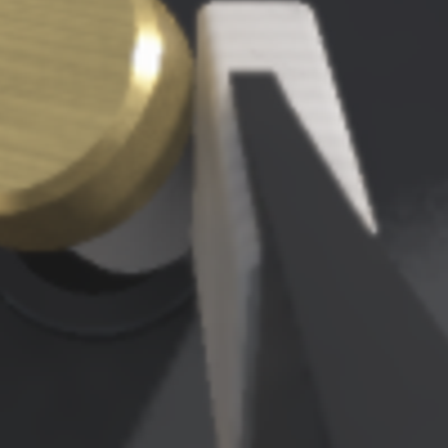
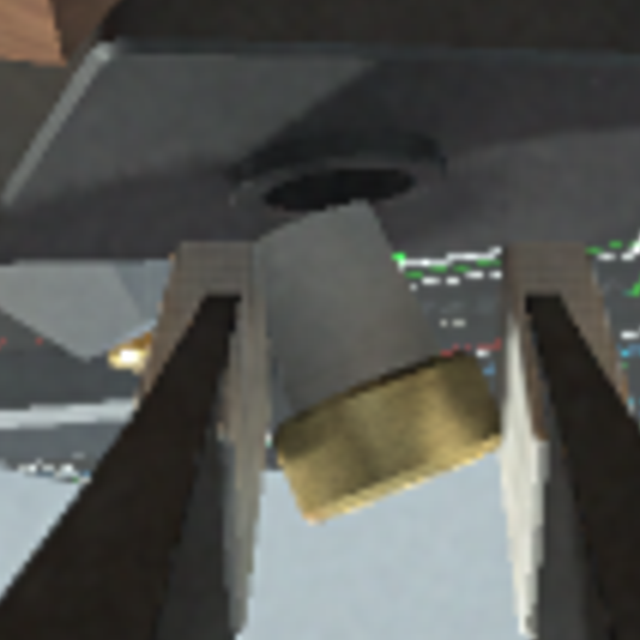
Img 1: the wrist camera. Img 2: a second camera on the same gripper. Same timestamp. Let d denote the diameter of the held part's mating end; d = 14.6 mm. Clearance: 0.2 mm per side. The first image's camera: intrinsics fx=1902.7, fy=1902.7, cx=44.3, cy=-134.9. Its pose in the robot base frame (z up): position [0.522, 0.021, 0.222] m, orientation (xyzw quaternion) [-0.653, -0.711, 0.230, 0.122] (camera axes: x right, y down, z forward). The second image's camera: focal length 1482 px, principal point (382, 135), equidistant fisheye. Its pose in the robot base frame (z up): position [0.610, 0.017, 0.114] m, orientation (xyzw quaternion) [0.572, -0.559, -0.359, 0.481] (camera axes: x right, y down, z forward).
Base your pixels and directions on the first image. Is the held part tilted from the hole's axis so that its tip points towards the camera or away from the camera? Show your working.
Tip at (138, 189)
20 mm back along its center line: (38, 91)
If it were straight, that would be at (113, 88)
The difference has a component of 21.5 px away from the camera
At about 13.66 px/mm, that's 21.5 / 13.66 = 1.6 mm
Its tail end leans asin(1.6 / 20) = 5° that way, so its tip points towards the camera
Answer: Towards
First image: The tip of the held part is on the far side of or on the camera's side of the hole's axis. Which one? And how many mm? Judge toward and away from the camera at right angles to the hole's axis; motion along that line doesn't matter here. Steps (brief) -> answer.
The first image: tip at (138, 189), hole at (96, 201)
The second image: tip at (306, 232), hole at (339, 190)
Let g be the gap along the axis, d the offset away from the first image's camera, and s the offset to the right in the first image
s ≈ 3.4 mm
In the first image it looks -0.1 mm out along the axis: 0.34 g + 0.94 d - 0.03 s = -0.1
In the second image it looks 3.5 mm out along the axis: 0.97 g + 0.24 d + 0.06 s = 3.5
Solving: g = 3.7 mm, d = -1.3 mm
Answer: Camera's side, 1.3 mm
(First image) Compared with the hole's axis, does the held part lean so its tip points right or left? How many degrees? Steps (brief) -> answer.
Tip at (138, 189)
20 mm back along its center line: (38, 91)
If it were straight, that would be at (113, 88)
The difference has a component of 72.8 px left
At about 14.78 px/mm, that's 72.8 / 14.78 = 4.9 mm
Its tail end leans asin(4.9 / 20) = 14° that way, so its tip points right
Answer: Right, 14°
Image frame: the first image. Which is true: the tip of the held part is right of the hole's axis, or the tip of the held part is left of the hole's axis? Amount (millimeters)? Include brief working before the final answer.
Tip at (138, 189), hole at (96, 201)
Gap along the axis ≈ 3.8 mm
Pushed straight in, it lands at (142, 205)
Its miss has a component of 43.0 px right
Scale that way ≈ 12.78 px/mm
Offset = 43.0 / 12.78 = 3.4 mm
Answer: Right, 3.4 mm
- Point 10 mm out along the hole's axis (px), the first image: (82, 156)
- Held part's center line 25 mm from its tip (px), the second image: (407, 479)
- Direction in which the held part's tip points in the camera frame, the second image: [-0.38, -0.89, 0.24]
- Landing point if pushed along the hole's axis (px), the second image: (301, 194)
